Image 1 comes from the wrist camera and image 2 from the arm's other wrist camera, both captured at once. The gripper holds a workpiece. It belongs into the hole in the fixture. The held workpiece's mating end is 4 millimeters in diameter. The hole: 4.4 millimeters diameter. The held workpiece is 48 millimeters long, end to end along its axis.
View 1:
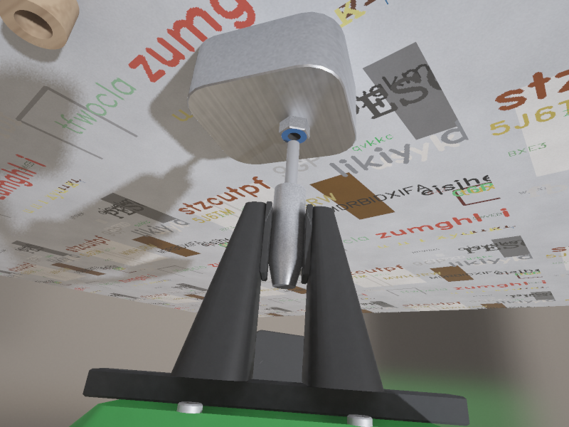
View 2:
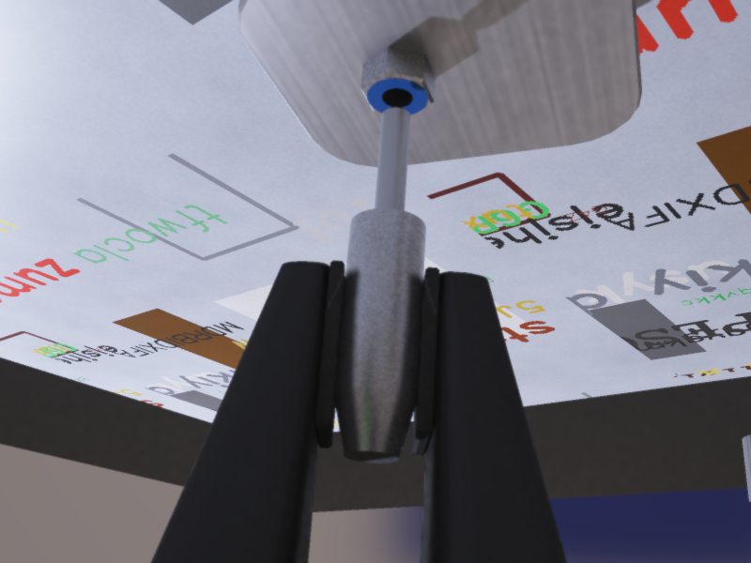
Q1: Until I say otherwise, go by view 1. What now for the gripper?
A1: It's lined up and straight, so slide it straight in.
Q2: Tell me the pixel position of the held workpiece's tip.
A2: x=293, y=142
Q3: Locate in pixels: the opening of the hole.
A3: x=294, y=136
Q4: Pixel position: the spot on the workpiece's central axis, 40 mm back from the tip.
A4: x=285, y=258
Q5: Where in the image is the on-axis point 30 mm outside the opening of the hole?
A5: x=288, y=218
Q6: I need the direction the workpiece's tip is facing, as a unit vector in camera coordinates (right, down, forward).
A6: [0.07, -0.91, 0.41]
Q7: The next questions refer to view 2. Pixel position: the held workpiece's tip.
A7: x=396, y=112
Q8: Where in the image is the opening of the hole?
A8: x=397, y=97
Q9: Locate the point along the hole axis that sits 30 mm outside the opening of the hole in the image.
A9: x=383, y=293
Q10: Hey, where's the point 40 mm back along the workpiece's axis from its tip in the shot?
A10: x=376, y=389
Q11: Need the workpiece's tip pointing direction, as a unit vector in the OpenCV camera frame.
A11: [0.07, -0.91, 0.41]
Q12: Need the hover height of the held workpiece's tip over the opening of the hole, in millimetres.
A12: 2 mm
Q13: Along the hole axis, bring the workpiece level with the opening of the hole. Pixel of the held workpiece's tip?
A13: x=397, y=98
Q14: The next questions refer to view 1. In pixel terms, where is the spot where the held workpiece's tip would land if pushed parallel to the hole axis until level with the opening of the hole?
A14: x=294, y=136
